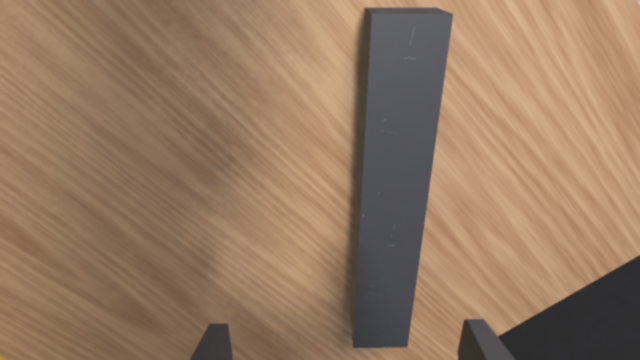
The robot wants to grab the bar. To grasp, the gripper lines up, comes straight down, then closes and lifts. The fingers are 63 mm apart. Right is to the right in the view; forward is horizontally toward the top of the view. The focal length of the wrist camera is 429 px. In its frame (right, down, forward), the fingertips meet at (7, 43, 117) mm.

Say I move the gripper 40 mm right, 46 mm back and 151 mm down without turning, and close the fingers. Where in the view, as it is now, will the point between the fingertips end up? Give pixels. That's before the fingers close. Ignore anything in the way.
(390, 202)

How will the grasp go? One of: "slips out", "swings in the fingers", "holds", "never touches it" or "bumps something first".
holds
